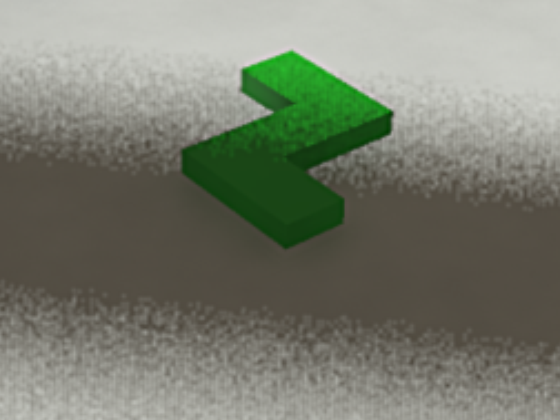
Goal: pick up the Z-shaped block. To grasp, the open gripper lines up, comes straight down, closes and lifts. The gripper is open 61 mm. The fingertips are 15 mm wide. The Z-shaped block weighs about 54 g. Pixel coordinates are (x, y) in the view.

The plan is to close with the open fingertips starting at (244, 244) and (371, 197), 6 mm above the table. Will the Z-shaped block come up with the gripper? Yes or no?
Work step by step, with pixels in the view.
Way in: clear.
The fingers overlap it by 6 mm from their tips.
Width at the pads: 30 mm
Once gripped, the pads press on it head-on.
Weight: about 54 g
Center of mass: (289, 141), 59 mm horizontally from the middle of where it's gripped
The pads can hold that.
Answer: Yes
